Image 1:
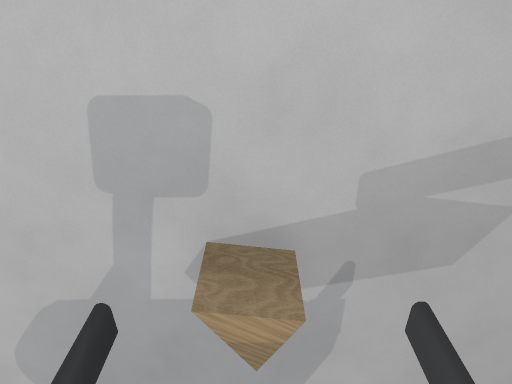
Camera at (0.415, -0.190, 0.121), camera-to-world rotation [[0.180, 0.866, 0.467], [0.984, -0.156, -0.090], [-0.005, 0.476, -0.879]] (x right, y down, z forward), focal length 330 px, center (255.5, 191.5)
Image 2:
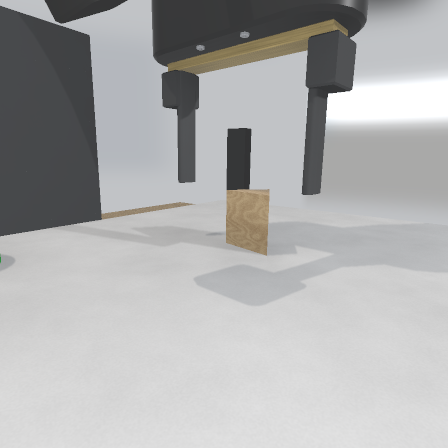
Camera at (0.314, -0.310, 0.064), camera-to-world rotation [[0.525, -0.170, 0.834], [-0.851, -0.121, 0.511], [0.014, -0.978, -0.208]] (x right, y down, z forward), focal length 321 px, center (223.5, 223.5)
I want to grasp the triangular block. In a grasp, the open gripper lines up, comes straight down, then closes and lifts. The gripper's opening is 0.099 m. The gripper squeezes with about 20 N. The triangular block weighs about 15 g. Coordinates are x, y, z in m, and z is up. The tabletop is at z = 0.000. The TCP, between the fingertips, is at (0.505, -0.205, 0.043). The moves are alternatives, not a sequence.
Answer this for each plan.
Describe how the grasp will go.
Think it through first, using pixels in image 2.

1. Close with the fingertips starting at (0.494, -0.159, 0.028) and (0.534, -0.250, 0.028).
Open fingertips: (177, 204) and (316, 209)
Their height above the table: 0.028 m
Way in: clear.
The fingers overlap it by 0.011 m from their tips.
Width at the pads: 0.029 m
Once gripped, the pads press on it about 5° from head-on.
Weight: about 15 g
Center of mass: (253, 219), 0.004 m horizontally from the middle of where it's gripped
The pads can hold that.
Answer: It's held firmly, and lifts cleanly.

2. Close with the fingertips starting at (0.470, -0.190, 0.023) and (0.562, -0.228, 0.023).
Open fingertips: (191, 222) and (298, 209)
Their height above the table: 0.023 m
Way in: clear.
The fingers overlap it by 0.017 m from their tips.
Width at the pads: 0.029 m
Once gripped, the pads press on it about 25° from head-on.
Weight: about 15 g
Center of mass: (253, 219), 0.004 m horizontally from the middle of where it's gripped
The pads can hold that.
Answer: It's held firmly, and lifts cleanly.

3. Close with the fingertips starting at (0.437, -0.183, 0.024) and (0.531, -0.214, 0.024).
Open fingertips: (144, 229) and (267, 211)
Their height above the table: 0.024 m
Way in: a finger hits the triangular block at (268, 189).
Answer: A finger hits the triangular block on the way in.

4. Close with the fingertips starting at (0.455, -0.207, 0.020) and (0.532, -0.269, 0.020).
Open fingertips: (199, 235) and (344, 225)
Their height above the table: 0.020 m
Way in: clear.
Between the pads: nothing. They close 0.004 m to the side of it.
Answer: The fingers miss it, and close on air.

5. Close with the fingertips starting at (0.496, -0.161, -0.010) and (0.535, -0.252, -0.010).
Open fingertips: (181, 255) and (315, 262)
Their height above the table: -0.010 m
Way in: a finger hits the table at (317, 247).
Answer: A finger hits the table on the way in.
